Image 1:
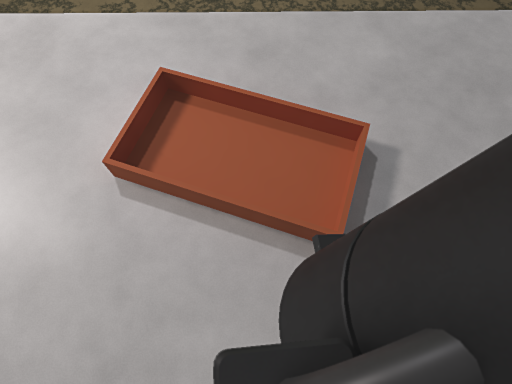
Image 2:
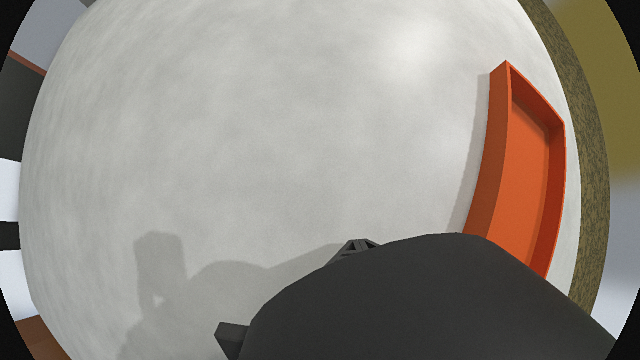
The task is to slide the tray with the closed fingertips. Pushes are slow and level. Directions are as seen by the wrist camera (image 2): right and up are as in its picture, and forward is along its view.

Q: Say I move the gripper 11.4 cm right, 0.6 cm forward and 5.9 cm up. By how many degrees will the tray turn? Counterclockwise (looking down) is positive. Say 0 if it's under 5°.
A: -14

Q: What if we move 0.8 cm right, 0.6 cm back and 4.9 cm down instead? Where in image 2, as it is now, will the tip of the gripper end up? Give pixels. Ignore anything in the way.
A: [367, 331]
